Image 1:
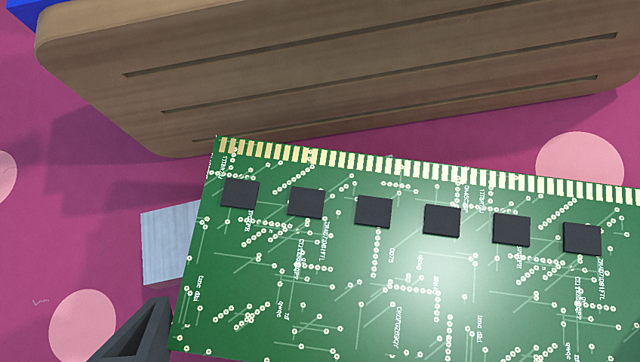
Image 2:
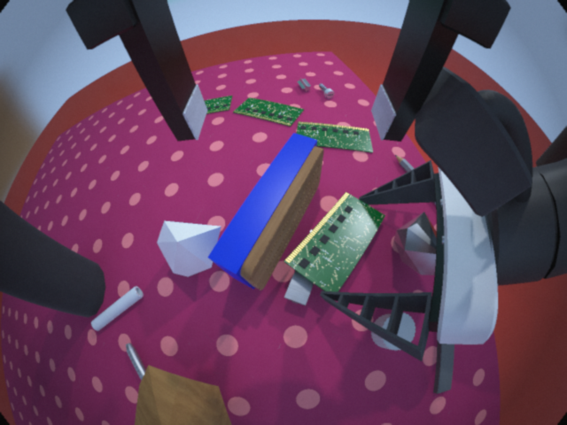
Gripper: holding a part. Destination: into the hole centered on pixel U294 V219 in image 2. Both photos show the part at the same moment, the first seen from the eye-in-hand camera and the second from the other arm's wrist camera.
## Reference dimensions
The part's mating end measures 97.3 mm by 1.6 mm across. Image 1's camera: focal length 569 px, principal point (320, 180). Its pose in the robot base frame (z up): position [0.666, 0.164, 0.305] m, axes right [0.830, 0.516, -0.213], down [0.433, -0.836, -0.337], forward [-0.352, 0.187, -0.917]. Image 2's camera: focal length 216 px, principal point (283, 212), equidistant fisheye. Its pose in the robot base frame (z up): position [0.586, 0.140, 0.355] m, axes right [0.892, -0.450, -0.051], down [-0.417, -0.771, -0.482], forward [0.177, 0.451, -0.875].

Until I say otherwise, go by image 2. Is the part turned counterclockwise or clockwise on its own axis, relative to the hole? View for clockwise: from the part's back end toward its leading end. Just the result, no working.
clockwise
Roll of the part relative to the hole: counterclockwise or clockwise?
clockwise
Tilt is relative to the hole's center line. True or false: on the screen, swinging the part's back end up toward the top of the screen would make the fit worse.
False
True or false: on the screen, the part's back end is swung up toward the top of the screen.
False
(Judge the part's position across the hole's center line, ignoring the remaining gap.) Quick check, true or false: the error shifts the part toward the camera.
False
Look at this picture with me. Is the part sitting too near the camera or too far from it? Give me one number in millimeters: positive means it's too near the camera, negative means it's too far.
-12.9 mm
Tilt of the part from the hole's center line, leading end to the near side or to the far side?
far side
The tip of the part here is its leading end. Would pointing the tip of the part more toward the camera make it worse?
No
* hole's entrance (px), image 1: (373, 77)
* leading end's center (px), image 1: (438, 164)
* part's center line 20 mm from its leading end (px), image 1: (432, 254)
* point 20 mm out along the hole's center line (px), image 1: (383, 162)
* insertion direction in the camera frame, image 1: [-0.07, -0.93, 0.36]
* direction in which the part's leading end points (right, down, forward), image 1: [0.14, -0.92, 0.37]
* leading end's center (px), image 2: (319, 222)
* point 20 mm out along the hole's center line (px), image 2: (317, 229)
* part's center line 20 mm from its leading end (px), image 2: (339, 234)
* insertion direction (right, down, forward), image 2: [-0.89, -0.38, 0.26]
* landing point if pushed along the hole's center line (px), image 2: (300, 214)
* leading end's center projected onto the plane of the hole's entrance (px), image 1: (426, 88)
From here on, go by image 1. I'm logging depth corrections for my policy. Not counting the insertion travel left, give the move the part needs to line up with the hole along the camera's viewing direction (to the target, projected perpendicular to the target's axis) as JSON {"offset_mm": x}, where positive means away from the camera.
{"offset_mm": -8.8}
